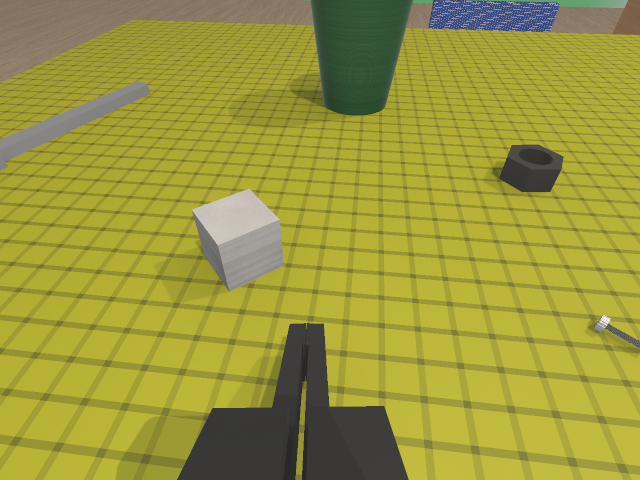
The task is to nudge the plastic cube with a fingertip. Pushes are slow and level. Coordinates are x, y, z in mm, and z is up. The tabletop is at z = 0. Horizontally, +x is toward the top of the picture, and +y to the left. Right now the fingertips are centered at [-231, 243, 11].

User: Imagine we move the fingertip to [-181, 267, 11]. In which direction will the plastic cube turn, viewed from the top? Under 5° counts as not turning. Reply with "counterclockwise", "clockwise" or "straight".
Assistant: counterclockwise

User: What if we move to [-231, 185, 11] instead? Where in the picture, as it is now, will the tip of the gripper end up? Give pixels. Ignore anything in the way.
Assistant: [450, 339]
